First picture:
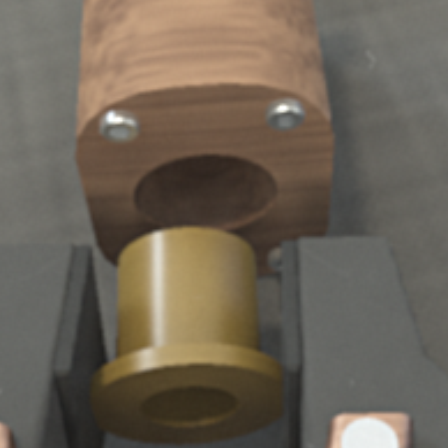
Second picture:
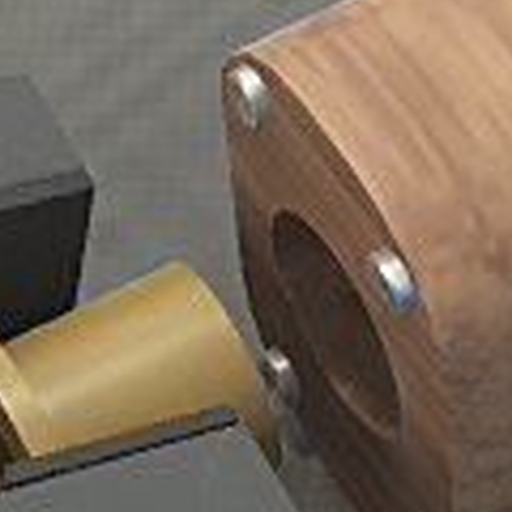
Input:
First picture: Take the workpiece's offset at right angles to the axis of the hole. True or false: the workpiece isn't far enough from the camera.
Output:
False

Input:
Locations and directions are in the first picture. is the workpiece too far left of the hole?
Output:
yes

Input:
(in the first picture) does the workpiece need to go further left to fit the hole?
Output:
no

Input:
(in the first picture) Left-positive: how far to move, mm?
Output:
-2.4 mm
